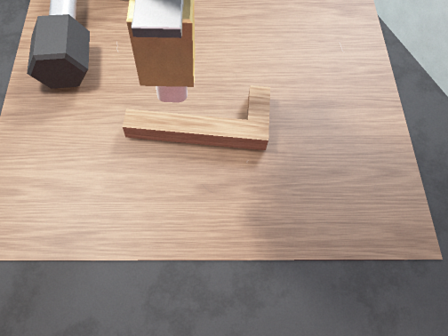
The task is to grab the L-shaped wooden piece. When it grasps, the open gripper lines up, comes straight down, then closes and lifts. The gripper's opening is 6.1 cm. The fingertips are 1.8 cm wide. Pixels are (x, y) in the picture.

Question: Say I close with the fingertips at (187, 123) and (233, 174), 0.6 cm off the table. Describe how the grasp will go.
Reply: A finger hits the L-shaped wooden piece on the way in.
